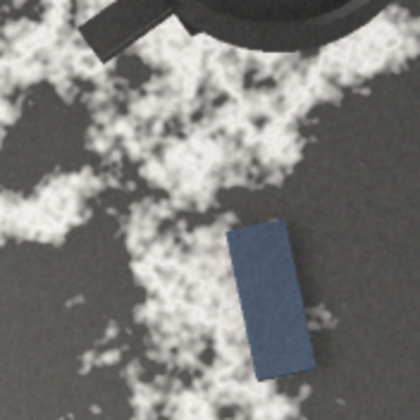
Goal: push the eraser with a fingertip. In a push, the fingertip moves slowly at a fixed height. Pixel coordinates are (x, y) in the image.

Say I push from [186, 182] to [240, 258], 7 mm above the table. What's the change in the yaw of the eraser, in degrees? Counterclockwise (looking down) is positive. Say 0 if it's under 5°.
0
